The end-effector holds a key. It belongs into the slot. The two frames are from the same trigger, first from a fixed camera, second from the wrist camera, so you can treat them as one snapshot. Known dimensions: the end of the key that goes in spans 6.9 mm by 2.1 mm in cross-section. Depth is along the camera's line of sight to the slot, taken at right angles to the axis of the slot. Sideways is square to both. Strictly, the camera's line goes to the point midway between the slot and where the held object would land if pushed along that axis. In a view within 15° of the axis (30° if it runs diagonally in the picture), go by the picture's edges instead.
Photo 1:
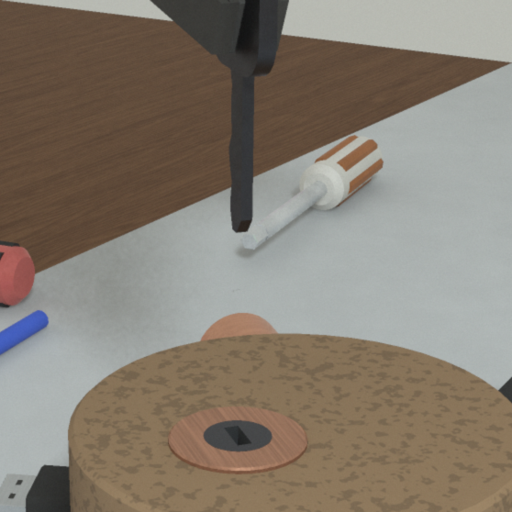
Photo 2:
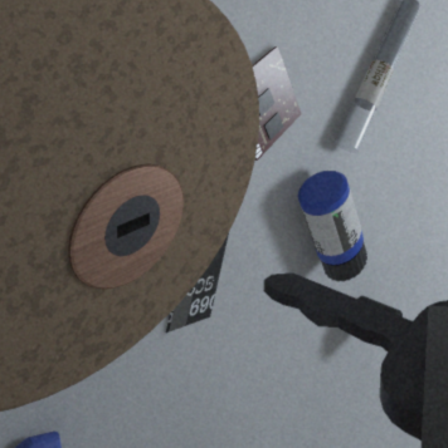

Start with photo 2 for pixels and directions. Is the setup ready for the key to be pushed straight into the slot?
Yes. It's lined up and straight, so slide it straight in.
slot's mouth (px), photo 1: (237, 435)
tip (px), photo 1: (239, 230)
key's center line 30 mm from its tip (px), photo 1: (241, 63)
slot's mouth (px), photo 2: (133, 225)
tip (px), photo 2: (267, 282)
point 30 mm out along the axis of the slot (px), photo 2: (227, 265)
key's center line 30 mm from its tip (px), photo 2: (409, 343)
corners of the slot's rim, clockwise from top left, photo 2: (116, 225), (149, 212), (149, 224), (116, 238)
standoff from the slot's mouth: 40.6 mm
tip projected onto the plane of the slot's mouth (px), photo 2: (133, 225)
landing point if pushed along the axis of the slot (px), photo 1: (237, 435)
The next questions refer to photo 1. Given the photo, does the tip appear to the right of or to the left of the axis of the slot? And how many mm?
0.0 mm
